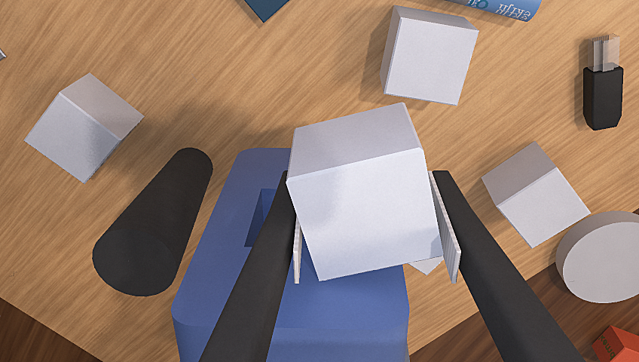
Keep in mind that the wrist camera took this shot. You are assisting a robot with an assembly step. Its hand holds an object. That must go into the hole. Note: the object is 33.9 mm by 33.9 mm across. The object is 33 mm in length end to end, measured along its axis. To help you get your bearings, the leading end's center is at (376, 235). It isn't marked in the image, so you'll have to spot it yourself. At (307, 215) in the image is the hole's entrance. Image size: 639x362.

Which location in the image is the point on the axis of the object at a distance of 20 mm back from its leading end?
(360, 177)

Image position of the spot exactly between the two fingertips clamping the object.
(365, 184)

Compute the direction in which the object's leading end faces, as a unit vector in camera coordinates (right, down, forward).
[0.25, 0.86, 0.45]

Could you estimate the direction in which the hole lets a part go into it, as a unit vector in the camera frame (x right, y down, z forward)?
[0.00, 0.89, 0.46]

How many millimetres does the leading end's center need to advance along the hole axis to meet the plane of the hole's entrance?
4.3 mm

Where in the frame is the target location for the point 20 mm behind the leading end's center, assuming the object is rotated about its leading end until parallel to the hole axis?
(379, 175)

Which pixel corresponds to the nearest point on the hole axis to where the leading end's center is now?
(307, 204)

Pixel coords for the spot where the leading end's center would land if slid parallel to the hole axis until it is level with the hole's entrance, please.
(375, 247)

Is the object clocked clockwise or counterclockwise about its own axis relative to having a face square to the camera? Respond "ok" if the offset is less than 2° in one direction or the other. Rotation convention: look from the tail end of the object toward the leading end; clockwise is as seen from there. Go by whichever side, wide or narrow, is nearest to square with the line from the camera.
clockwise

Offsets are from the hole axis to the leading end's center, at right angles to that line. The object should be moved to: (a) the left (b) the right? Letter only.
a

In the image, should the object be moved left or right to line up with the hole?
Left

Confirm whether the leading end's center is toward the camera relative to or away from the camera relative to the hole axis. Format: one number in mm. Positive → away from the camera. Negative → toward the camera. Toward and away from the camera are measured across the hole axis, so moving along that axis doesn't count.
-17.1

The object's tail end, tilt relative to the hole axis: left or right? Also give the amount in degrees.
left, 15°

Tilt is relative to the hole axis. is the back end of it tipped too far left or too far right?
left
